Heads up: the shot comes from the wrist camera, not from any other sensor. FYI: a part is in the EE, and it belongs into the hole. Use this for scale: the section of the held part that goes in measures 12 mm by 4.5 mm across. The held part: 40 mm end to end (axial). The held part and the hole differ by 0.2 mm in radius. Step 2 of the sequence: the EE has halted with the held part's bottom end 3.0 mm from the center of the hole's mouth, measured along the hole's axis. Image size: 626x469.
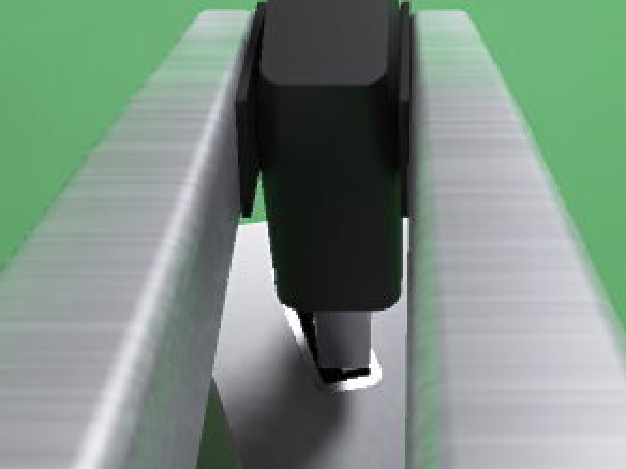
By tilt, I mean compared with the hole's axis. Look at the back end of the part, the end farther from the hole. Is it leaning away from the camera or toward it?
Toward it
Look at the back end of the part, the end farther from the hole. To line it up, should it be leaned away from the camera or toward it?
Away
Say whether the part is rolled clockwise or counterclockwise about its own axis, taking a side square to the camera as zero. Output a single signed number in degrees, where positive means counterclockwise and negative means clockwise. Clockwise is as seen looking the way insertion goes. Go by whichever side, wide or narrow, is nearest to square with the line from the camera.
-5.2
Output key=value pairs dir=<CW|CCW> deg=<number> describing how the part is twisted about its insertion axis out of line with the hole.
dir=CW deg=22.1
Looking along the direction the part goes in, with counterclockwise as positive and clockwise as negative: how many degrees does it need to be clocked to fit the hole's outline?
22.1°
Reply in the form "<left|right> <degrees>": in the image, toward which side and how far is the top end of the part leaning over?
left 14.5
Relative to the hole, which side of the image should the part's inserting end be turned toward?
Left
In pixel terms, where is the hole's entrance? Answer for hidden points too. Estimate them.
(325, 322)
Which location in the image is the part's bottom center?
(346, 309)
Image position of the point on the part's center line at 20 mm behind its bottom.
(337, 179)
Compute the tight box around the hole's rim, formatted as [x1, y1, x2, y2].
[279, 263, 373, 385]
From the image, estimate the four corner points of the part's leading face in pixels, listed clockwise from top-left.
(324, 252), (373, 252), (370, 370), (318, 370)
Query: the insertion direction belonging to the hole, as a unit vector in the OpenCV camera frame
[-0.29, 0.70, 0.66]
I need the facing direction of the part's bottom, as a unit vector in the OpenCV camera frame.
[0.00, 0.67, 0.74]
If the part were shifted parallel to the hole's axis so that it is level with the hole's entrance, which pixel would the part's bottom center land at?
(337, 328)
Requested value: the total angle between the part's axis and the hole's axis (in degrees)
17.6
